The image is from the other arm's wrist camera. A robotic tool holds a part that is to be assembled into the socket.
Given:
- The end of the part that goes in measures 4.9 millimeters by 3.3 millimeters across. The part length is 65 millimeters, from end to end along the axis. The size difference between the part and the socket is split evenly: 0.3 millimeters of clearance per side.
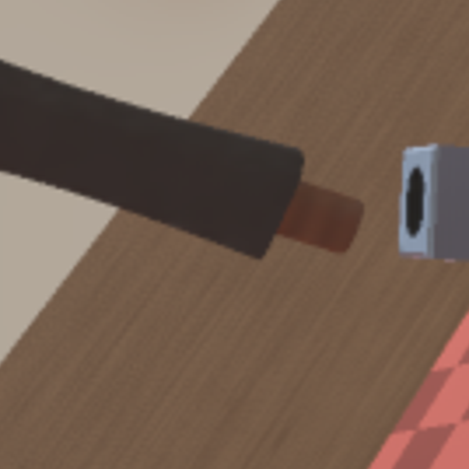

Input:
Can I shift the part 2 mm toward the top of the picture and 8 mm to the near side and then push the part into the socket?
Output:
No. Tilt the part's tail end 13 degrees toward the bottom of the picture, pivoting on its tip. Roll it 30 degrees counterclockwise, as seen from its tail end. Then make that move, and guide it straight in.

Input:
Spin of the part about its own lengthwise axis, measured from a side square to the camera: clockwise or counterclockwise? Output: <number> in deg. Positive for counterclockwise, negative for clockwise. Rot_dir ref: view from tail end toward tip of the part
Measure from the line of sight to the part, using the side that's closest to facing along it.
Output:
-24
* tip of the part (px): (351, 227)
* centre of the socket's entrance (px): (414, 202)
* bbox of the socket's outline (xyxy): [405, 166, 424, 237]
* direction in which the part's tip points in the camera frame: [0.87, 0.28, 0.40]
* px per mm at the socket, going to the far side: 4.5
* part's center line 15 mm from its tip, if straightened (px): (167, 216)
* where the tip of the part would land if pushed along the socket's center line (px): (378, 229)
